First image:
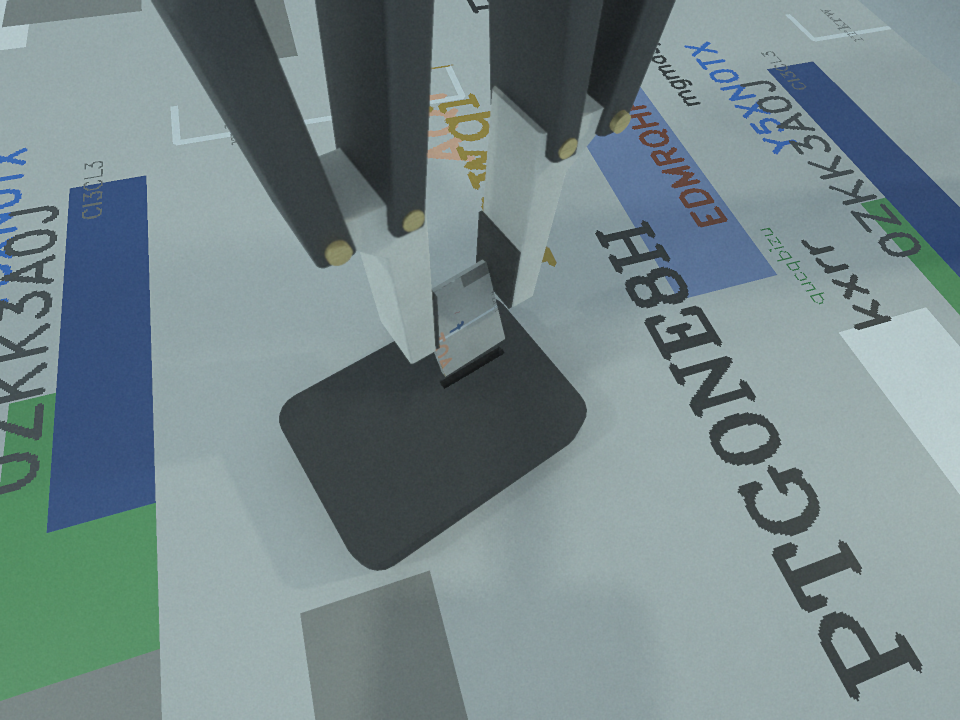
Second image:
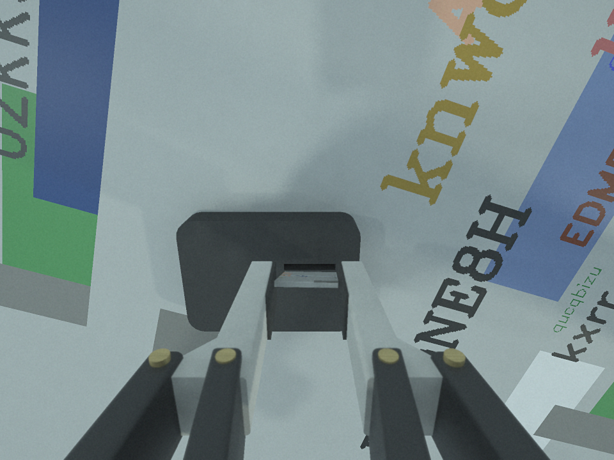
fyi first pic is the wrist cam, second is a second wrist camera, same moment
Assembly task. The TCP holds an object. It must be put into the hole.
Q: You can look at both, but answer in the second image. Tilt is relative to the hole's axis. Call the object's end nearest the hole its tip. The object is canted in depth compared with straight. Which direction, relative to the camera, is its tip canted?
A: Away from the camera
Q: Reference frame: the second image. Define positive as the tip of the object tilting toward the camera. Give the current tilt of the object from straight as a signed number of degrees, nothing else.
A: -20.2
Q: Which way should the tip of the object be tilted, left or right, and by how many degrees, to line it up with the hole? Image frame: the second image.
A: Left, 3.1 degrees
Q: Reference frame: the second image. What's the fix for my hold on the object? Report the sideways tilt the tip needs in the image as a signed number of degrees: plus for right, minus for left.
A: -3.1°
